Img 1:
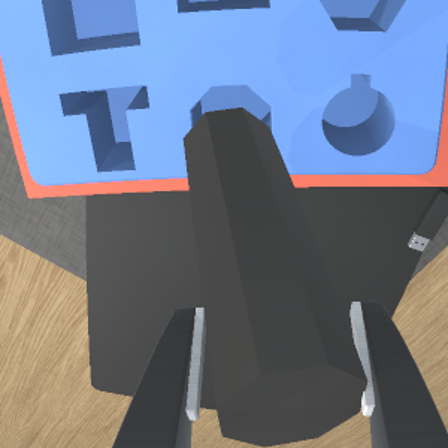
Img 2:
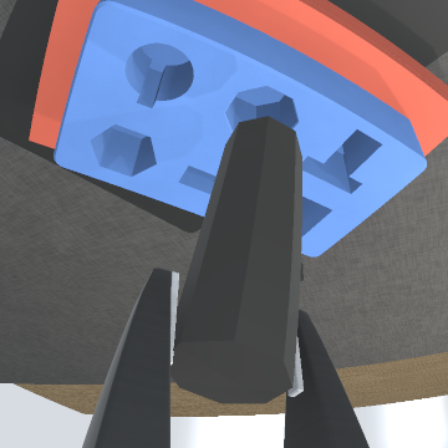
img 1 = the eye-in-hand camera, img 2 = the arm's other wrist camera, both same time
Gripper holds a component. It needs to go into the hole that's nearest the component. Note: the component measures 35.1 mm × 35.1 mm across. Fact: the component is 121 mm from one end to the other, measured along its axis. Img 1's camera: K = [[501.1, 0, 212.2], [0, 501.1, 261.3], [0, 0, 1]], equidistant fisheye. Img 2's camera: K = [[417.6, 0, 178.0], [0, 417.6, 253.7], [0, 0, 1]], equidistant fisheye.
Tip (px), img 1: [227, 147]
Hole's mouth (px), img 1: [232, 123]
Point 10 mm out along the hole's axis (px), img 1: [231, 131]
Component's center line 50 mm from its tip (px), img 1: [247, 222]
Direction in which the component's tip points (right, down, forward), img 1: [-0.10, -0.68, 0.73]
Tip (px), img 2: [263, 150]
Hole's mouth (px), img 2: [261, 117]
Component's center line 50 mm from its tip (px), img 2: [254, 214]
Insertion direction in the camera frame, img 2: [0.12, -0.83, 0.55]
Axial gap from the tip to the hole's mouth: 27 mm
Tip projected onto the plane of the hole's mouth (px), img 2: [262, 117]
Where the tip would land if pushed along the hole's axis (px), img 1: [230, 124]

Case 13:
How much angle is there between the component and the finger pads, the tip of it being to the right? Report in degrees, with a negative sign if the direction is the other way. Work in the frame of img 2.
10

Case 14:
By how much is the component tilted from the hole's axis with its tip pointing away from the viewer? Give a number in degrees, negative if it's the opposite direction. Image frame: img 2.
11

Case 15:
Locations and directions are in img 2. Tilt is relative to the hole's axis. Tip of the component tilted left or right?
Right

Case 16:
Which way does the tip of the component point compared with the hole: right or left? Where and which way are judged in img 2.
Right
